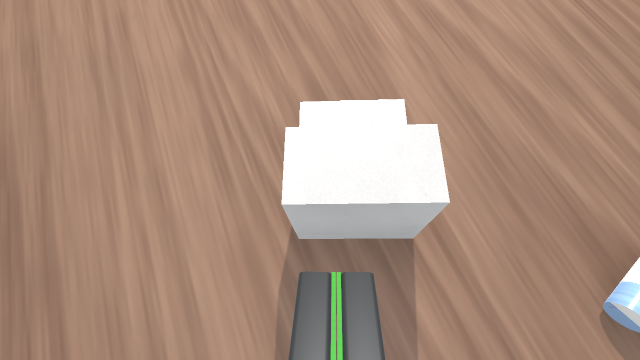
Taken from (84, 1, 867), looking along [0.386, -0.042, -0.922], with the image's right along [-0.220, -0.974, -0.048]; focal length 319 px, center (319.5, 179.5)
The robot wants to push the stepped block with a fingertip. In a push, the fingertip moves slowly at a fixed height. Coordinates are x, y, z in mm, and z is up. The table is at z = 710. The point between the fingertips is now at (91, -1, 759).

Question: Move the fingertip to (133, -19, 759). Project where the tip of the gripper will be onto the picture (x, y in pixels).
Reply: (356, 162)

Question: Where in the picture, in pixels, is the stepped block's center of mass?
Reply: (356, 175)

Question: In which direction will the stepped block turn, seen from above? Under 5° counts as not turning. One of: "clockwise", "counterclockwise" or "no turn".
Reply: no turn

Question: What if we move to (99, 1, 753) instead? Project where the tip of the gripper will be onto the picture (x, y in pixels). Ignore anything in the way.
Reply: (323, 267)

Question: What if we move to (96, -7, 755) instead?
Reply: (348, 271)

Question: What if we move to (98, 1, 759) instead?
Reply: (324, 268)

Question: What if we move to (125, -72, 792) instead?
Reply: (557, 94)

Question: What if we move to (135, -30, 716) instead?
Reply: (371, 191)

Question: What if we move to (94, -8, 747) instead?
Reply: (354, 279)
